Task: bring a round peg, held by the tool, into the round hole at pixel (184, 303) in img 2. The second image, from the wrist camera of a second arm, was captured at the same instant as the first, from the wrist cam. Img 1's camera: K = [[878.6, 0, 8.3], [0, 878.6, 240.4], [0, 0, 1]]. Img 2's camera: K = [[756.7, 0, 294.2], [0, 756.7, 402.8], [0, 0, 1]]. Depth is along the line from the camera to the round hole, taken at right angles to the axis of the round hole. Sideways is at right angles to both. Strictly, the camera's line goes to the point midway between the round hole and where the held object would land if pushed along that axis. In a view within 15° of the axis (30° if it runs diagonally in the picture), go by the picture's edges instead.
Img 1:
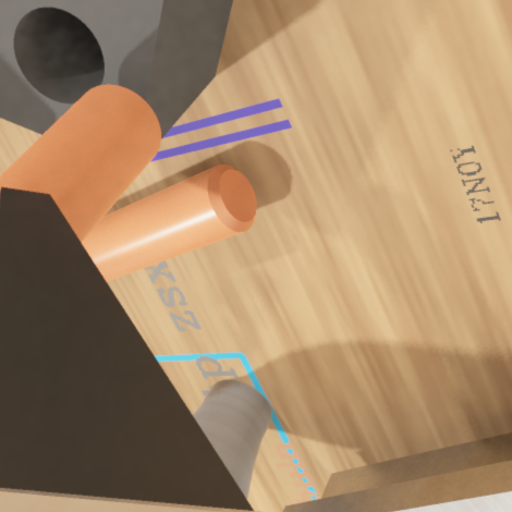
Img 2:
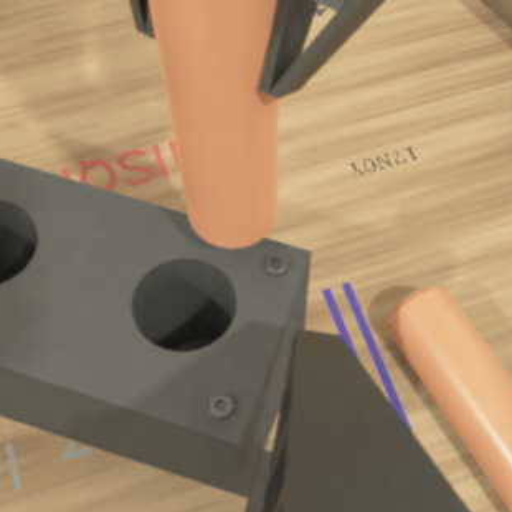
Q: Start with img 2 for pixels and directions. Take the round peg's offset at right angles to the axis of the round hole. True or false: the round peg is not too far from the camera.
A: False

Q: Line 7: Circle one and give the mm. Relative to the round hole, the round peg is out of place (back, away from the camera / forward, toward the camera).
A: Back, away from the camera, 14 mm

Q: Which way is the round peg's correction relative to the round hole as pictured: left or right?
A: Left

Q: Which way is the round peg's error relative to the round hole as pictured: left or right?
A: Right

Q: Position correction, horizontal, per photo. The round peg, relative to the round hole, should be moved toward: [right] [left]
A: Left
